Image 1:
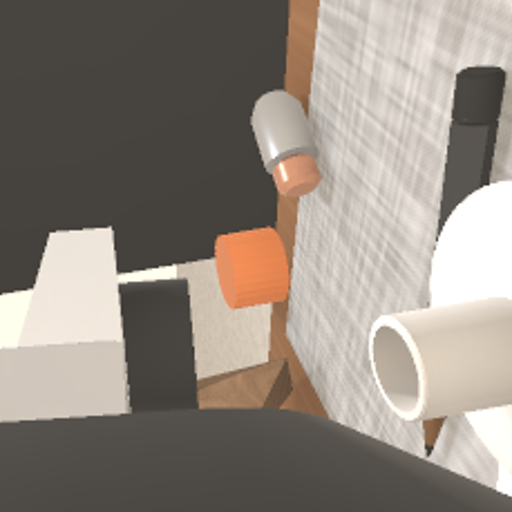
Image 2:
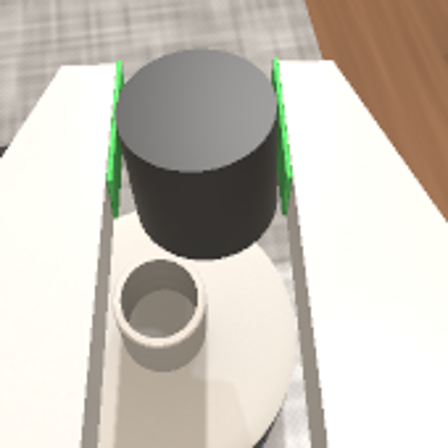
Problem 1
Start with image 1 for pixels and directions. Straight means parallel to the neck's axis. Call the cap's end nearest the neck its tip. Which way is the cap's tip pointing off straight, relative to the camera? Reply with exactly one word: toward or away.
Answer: toward
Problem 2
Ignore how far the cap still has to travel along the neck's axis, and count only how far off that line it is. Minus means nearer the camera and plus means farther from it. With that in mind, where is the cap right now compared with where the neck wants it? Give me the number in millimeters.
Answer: -5 mm
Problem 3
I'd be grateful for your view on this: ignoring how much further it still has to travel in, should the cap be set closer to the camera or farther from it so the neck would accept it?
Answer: farther
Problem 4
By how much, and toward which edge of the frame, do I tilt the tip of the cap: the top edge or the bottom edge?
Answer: 7° toward the top edge
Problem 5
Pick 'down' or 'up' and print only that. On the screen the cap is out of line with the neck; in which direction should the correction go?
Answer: down
